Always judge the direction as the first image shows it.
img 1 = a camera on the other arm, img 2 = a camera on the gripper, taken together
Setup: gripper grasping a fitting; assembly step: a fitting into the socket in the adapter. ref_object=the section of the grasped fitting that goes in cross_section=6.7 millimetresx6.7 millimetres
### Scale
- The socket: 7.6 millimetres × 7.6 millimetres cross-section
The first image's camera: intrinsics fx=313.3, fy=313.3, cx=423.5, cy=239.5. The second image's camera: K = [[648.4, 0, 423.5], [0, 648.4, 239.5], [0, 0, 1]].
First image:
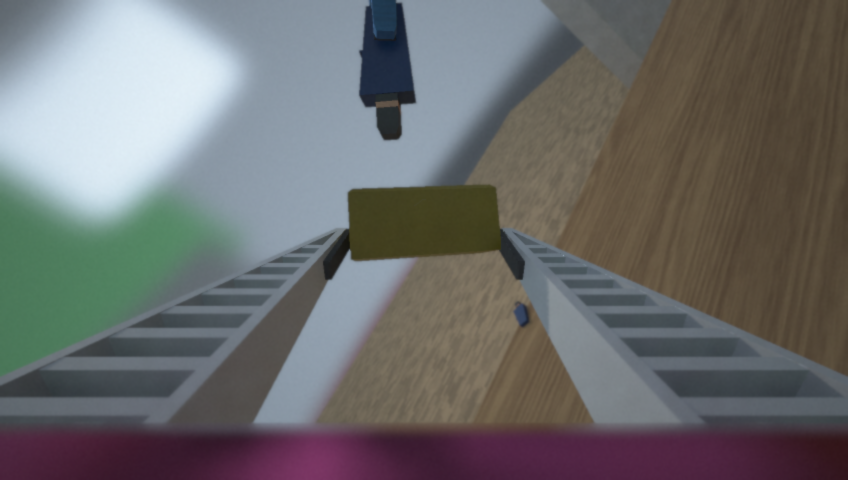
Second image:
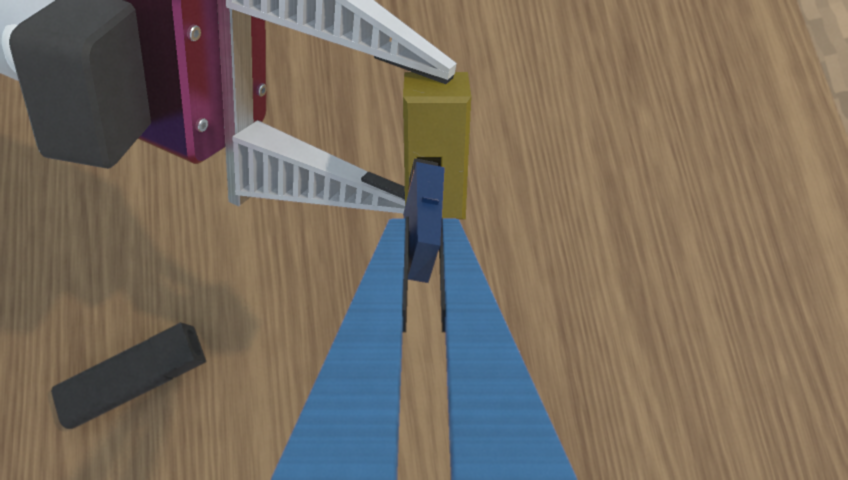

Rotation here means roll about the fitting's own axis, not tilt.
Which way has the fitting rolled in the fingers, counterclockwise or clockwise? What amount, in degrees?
13 degrees counterclockwise
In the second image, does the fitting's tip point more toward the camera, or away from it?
away
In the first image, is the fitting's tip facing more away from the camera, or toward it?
toward
